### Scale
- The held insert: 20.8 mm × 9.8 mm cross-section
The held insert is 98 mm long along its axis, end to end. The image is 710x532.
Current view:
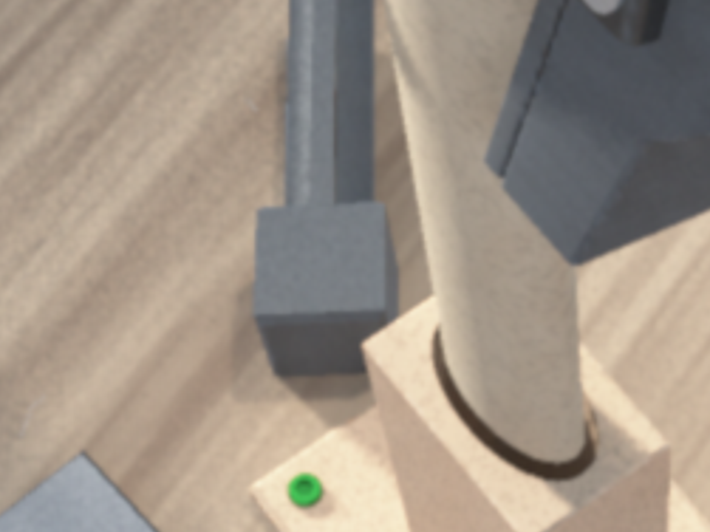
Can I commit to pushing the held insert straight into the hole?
Yes. It's lined up and straight, so guide it straight in.

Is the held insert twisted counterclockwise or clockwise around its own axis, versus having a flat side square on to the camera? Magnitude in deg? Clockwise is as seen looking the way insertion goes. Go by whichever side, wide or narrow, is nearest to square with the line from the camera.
counterclockwise, 30.9 degrees

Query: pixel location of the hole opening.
[514, 393]

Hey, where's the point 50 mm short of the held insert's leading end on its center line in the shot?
[482, 117]

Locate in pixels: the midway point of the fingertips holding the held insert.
[481, 47]

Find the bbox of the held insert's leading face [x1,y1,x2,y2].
[443, 312, 584, 461]

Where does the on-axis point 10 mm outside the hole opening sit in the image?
[508, 348]

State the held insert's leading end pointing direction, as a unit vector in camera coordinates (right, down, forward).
[-0.01, 0.41, 0.91]

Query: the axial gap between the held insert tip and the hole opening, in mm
1.7 mm

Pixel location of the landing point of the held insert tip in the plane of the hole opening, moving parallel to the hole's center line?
[514, 393]
